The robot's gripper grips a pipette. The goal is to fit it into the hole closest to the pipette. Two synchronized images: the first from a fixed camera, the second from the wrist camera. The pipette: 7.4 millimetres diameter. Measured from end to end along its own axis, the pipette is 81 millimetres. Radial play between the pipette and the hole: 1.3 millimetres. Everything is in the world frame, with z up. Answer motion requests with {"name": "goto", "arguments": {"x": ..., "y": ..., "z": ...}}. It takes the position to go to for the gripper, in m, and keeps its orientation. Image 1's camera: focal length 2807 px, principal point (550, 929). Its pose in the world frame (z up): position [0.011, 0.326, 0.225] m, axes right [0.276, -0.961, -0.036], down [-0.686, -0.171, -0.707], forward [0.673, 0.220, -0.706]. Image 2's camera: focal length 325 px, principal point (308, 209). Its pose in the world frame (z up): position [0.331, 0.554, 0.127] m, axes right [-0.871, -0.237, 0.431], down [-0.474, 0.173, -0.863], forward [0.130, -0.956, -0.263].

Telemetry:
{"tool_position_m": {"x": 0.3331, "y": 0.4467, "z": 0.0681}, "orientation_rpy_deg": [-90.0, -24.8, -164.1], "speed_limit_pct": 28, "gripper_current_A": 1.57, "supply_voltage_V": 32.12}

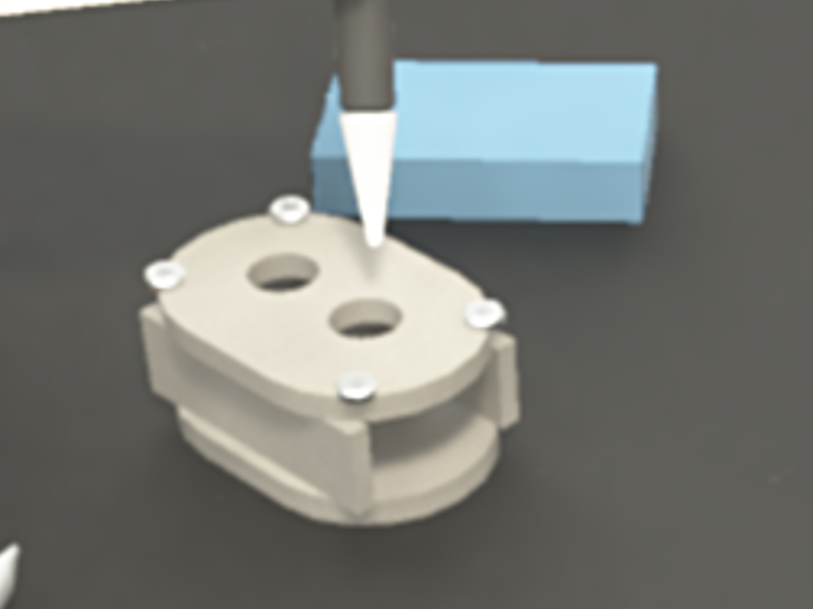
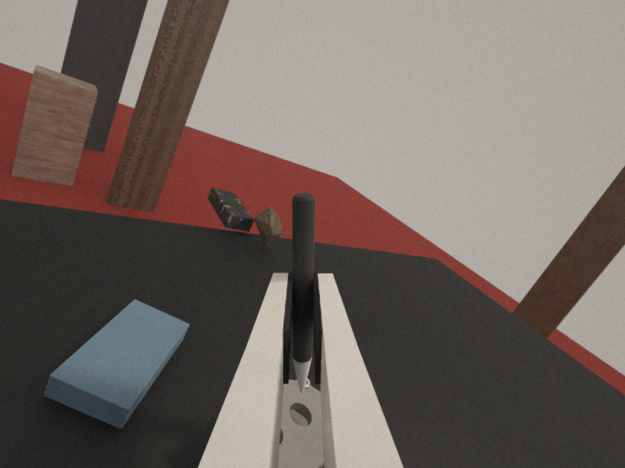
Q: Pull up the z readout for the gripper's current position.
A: 0.0681 m
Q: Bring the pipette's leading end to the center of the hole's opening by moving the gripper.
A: {"name": "goto", "arguments": {"x": 0.3291, "y": 0.4474, "z": 0.0591}}
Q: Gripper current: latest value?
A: 1.57 A
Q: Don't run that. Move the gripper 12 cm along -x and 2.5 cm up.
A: {"name": "goto", "arguments": {"x": 0.2131, "y": 0.4467, "z": 0.0931}}
